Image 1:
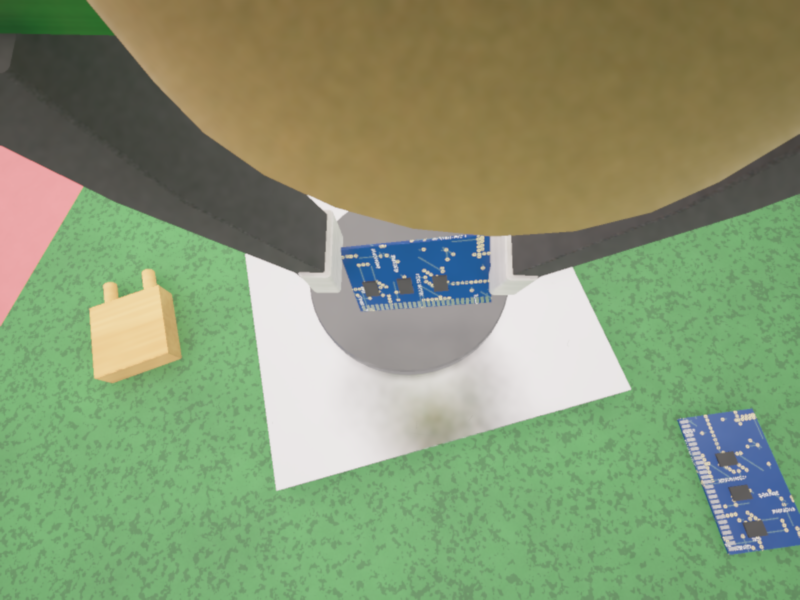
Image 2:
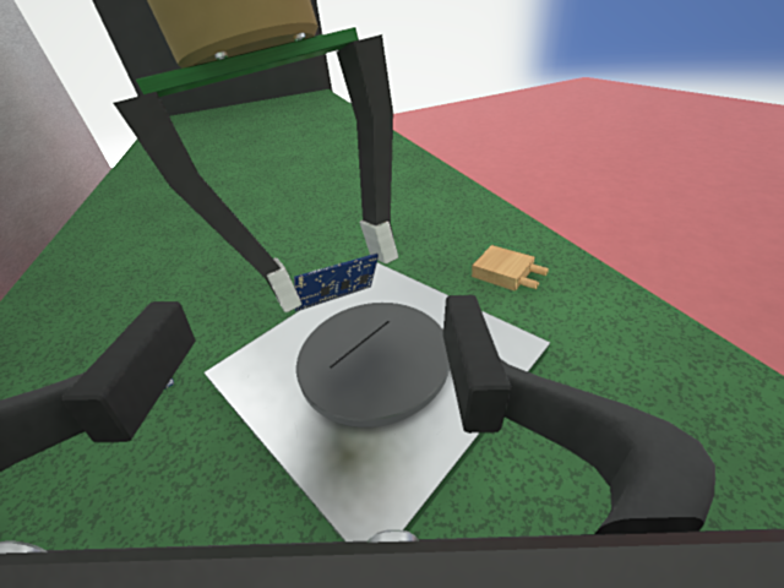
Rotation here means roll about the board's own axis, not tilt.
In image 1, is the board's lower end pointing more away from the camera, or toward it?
away

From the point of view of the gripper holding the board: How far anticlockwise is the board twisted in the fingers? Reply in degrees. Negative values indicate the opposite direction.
-3

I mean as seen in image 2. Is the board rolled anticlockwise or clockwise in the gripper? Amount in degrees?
clockwise, 3°

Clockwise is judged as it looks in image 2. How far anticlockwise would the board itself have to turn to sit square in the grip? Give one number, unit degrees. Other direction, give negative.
3
